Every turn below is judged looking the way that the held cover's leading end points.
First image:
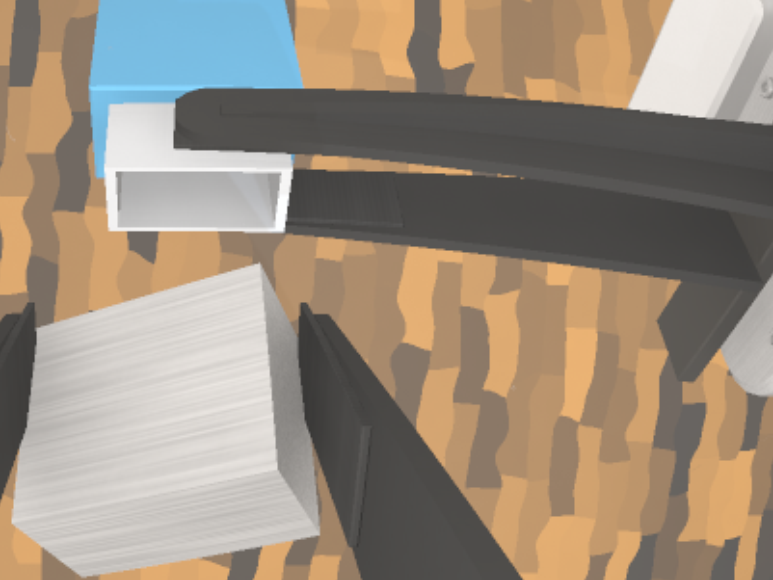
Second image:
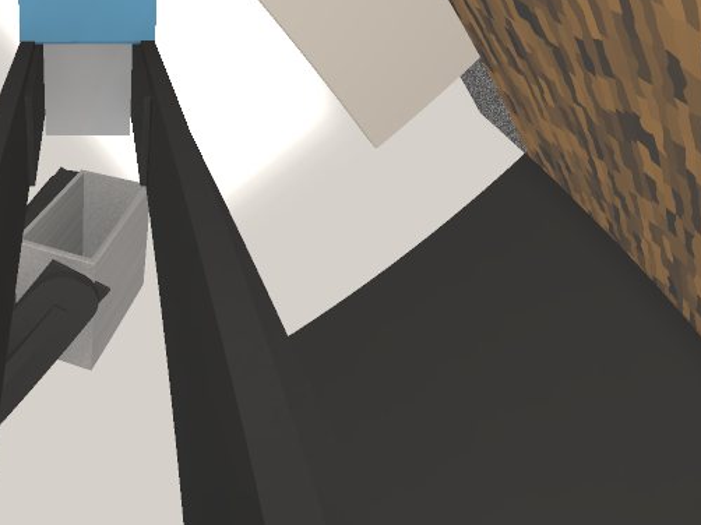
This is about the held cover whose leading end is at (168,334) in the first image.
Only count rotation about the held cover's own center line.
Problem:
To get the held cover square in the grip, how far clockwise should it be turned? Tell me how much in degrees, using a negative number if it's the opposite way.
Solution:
24

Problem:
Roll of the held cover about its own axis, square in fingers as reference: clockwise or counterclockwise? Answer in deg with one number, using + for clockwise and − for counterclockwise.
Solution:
-24
